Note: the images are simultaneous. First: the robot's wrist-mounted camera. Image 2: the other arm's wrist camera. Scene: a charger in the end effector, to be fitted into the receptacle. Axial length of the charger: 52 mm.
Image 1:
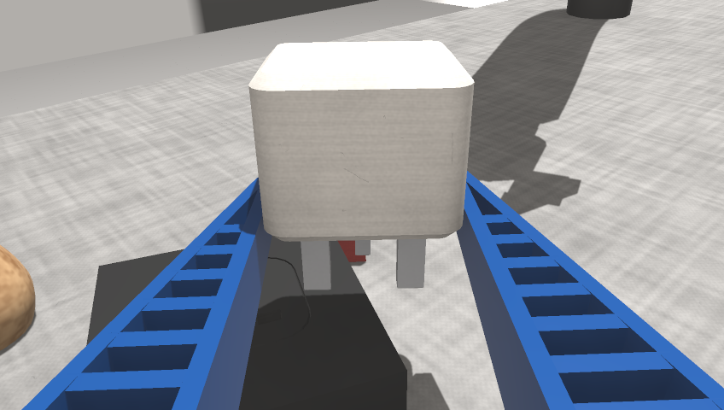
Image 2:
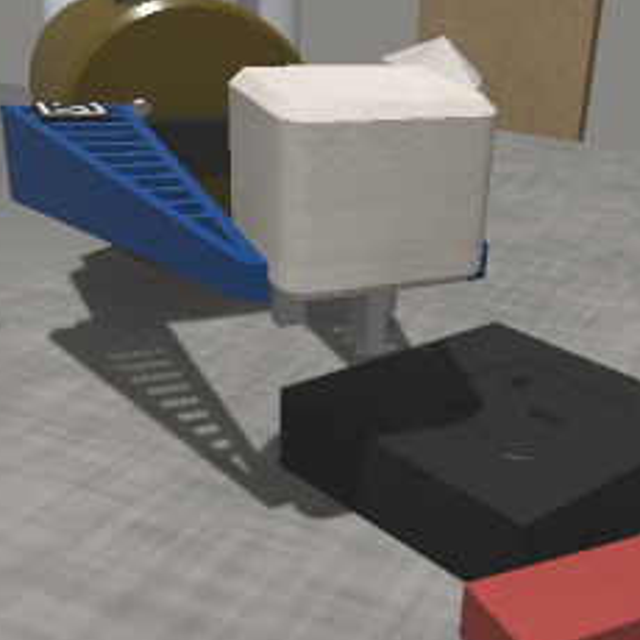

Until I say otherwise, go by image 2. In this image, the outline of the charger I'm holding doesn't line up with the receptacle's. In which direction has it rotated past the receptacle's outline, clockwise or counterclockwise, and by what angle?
Clockwise, 17°.

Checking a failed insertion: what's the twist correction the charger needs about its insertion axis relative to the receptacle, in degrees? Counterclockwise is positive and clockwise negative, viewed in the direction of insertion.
17°

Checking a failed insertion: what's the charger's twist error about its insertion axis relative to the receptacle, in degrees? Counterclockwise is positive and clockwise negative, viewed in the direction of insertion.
-17°

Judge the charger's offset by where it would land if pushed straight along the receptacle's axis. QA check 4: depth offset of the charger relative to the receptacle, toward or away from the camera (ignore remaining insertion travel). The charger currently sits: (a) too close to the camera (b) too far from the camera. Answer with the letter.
a

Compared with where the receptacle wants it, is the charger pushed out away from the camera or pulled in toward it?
Pulled in

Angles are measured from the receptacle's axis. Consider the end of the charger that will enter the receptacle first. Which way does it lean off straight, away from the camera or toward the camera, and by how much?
Away from the camera, 3°

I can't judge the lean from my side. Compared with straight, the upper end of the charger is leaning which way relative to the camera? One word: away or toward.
toward

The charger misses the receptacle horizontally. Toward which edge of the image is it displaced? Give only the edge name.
left

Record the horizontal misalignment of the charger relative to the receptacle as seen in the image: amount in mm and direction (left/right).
39.3 mm left

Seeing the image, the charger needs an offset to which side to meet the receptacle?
The right
